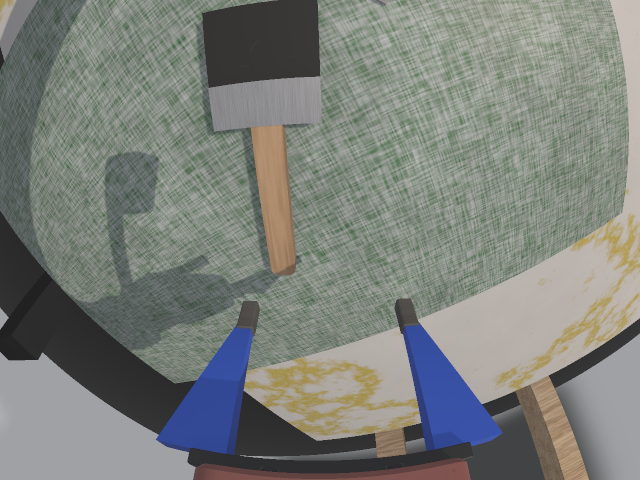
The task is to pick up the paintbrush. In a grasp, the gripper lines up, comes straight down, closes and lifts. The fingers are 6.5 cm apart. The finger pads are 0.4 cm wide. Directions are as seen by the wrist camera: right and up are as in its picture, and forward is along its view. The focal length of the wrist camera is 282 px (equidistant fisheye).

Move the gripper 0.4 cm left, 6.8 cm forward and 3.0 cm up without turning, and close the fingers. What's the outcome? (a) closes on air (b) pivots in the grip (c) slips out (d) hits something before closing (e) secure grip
d

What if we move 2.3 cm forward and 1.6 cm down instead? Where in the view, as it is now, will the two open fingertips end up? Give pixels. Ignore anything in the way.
(268, 324) and (383, 322)

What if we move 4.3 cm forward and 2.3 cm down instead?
(274, 325) and (376, 323)

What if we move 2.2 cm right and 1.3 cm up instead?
(305, 280) and (438, 276)

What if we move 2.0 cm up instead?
(258, 264) and (396, 262)
